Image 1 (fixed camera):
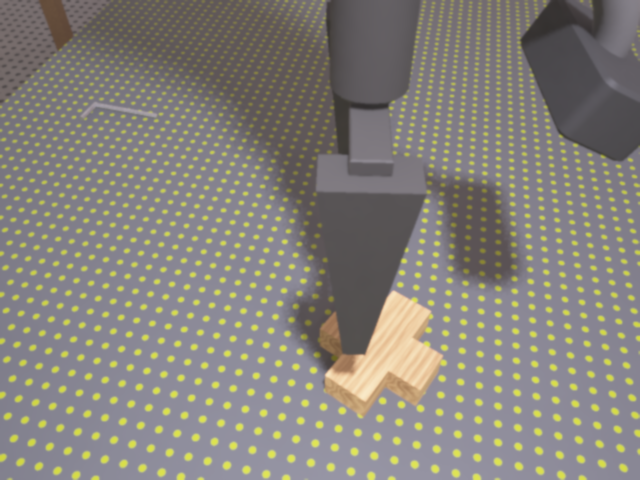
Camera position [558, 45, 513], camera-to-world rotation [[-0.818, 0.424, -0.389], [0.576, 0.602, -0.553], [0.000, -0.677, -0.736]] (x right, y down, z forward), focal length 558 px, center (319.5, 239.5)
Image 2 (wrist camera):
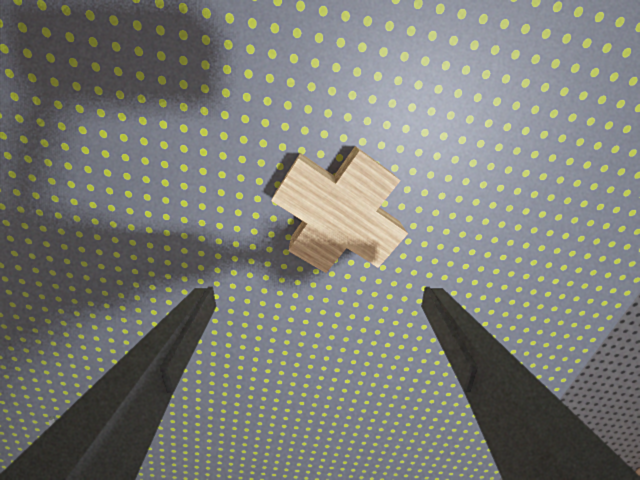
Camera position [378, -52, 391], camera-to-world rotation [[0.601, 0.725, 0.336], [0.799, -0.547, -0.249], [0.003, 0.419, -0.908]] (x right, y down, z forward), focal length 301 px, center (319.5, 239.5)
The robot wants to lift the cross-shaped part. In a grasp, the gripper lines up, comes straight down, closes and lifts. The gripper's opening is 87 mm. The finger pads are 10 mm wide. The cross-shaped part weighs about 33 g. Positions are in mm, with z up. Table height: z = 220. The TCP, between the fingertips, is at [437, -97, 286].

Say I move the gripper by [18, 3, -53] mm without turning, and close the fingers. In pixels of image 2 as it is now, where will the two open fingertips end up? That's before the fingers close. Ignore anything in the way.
[267, 261] and [413, 261]

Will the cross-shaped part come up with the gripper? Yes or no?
No

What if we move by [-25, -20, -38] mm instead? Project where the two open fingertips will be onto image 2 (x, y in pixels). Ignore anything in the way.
[176, 240] and [342, 240]

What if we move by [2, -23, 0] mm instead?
[182, 325] and [379, 325]

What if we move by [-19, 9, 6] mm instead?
[192, 260] and [424, 259]

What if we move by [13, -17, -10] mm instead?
[216, 319] and [397, 319]
